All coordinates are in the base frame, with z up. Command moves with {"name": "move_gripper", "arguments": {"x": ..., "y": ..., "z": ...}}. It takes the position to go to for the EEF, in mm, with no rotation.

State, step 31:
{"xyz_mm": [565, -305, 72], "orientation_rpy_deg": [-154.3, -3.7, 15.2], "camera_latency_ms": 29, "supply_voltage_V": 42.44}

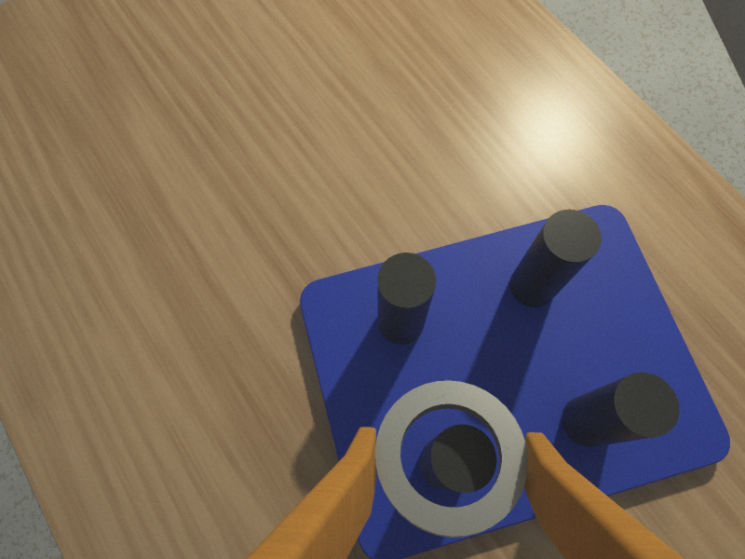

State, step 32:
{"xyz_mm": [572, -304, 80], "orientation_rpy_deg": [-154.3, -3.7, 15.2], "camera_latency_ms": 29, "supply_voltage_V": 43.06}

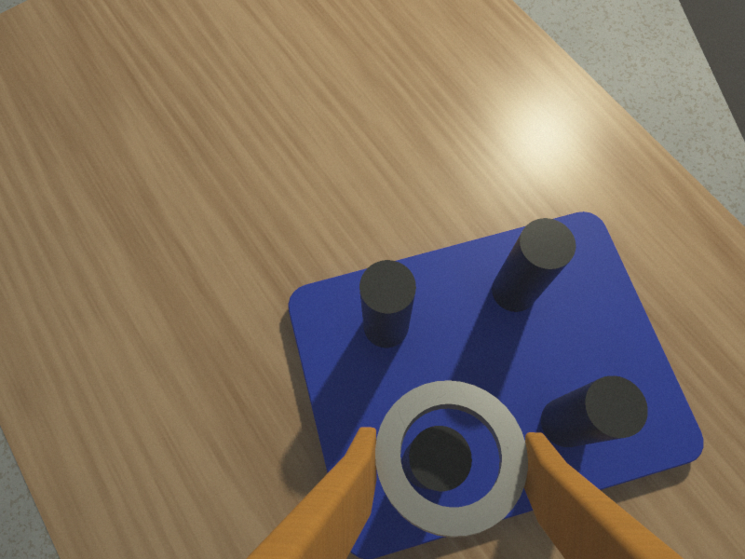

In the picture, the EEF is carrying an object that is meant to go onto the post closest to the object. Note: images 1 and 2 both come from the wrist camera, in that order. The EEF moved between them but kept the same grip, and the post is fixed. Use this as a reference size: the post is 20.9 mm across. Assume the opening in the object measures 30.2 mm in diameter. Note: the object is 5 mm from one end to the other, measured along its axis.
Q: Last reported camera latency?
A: 29 ms
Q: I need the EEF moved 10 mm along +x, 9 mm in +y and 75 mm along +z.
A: {"name": "move_gripper", "arguments": {"x": 582, "y": -295, "z": 155}}
